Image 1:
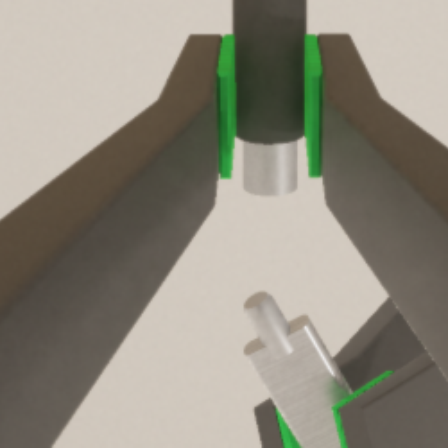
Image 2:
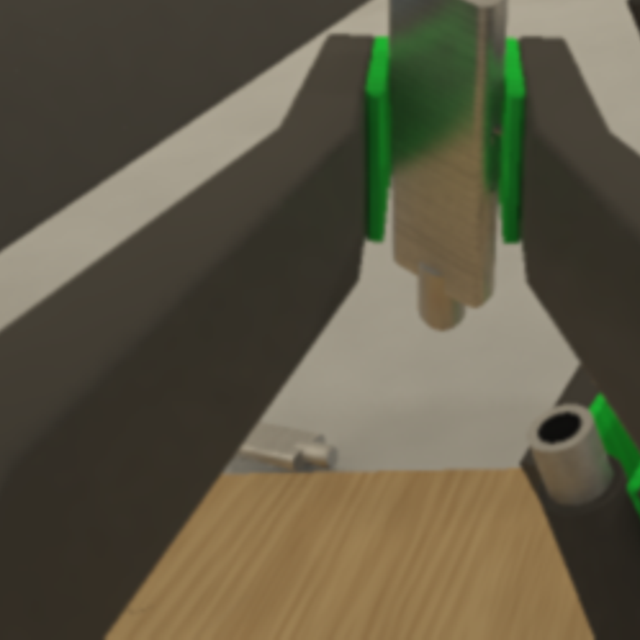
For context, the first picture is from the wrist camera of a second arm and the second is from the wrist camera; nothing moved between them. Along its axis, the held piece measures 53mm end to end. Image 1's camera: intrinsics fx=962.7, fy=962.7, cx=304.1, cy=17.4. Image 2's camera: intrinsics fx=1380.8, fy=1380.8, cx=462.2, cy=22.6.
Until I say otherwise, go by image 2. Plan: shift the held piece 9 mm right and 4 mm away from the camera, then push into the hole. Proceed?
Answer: Not yet. Swing the held piece's tail end 15 degrees left and 24 degrees away from the camera, pivoting on its leading end. Then make that move, and guide it straight in.
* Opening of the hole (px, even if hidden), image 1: (270, 186)
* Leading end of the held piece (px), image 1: (255, 299)
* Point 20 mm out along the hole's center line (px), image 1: (270, 299)
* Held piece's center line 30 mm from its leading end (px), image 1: (331, 427)
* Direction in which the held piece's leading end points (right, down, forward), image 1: [-0.46, -0.86, -0.23]
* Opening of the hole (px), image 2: (559, 427)
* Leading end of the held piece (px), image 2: (442, 315)
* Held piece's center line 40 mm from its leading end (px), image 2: (445, 73)
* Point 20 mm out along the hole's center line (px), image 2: (511, 302)
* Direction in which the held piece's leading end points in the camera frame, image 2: [-0.02, 0.76, 0.65]
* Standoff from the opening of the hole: 24 mm
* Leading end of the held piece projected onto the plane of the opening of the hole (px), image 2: (504, 469)
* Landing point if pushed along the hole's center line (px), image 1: (254, 169)
